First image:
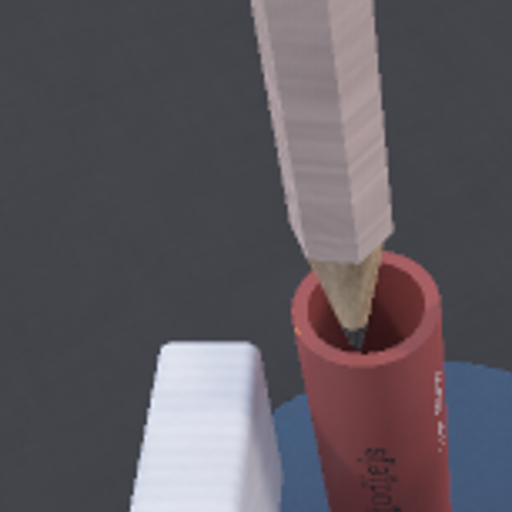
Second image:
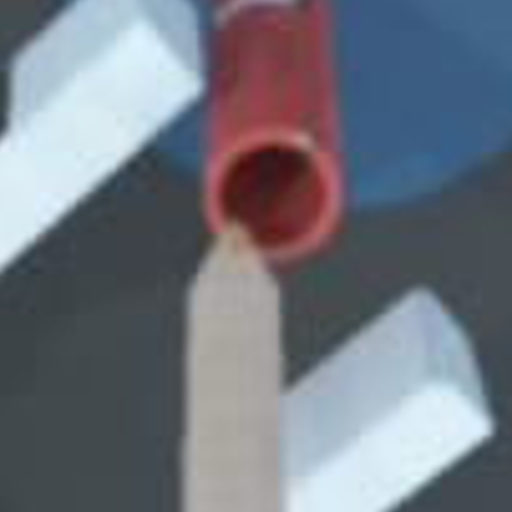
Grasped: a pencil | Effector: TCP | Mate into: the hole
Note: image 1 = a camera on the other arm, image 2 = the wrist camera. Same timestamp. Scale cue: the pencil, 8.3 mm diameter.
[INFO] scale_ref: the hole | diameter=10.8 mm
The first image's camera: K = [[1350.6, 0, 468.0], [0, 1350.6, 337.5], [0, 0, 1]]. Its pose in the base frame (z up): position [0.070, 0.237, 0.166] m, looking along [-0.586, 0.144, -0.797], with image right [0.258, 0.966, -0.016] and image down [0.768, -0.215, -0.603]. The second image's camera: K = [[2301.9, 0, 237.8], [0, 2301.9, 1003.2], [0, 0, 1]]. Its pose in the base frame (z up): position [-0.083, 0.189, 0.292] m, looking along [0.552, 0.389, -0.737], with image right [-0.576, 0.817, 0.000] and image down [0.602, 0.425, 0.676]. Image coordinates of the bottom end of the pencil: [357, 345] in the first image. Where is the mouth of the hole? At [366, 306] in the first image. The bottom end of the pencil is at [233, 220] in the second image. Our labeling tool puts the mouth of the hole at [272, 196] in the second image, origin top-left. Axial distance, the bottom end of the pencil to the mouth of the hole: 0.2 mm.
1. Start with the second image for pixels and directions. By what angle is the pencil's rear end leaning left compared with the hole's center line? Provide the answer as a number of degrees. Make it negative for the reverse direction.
0
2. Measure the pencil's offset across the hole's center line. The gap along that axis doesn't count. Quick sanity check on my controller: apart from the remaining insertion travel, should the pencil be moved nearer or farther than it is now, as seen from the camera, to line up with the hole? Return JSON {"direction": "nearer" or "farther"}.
{"direction": "nearer"}
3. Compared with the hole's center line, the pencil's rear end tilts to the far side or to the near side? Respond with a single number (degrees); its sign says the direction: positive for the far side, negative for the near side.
0
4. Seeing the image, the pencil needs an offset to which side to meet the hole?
The right
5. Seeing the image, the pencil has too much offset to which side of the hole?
The left
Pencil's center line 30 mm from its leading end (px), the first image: [323, 91]
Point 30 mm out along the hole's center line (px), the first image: [334, 51]
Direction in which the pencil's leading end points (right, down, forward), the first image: [0.02, 0.61, 0.79]
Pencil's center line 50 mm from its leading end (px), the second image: [234, 473]
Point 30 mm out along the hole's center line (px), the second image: [276, 336]
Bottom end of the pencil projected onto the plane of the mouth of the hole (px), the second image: [233, 220]
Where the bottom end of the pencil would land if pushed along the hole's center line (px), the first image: [357, 346]
